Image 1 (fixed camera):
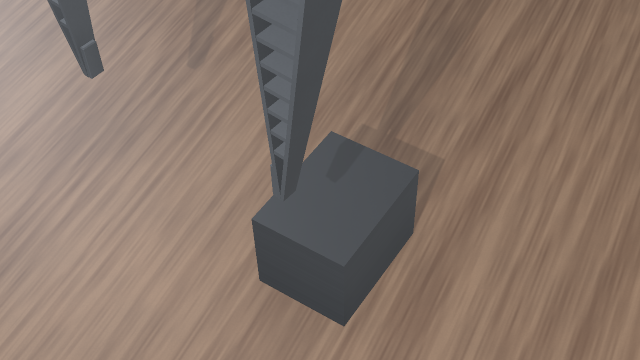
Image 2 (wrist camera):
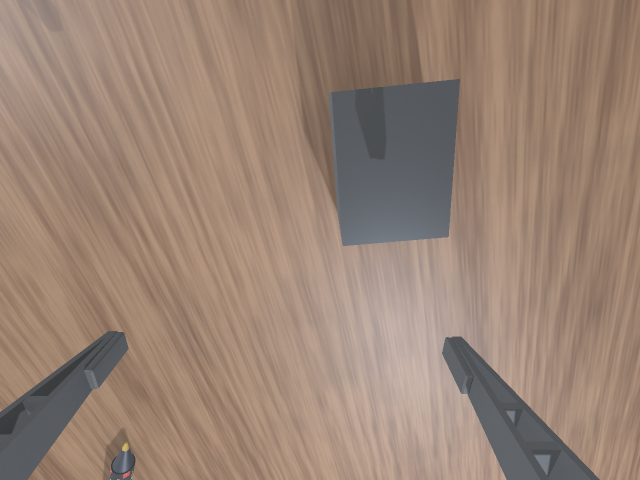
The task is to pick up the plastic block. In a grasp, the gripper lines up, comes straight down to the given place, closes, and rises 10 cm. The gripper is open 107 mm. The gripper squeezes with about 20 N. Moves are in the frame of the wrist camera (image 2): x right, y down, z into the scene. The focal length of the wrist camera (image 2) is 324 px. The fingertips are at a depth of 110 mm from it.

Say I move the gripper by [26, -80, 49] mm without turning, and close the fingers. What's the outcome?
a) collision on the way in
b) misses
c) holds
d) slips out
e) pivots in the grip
c

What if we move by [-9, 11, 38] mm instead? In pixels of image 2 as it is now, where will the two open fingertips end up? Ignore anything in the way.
[158, 338] and [392, 342]

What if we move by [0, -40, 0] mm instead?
[127, 222] and [443, 228]

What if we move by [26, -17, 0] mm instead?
[205, 289] and [520, 295]

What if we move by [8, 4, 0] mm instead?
[149, 350] and [465, 355]
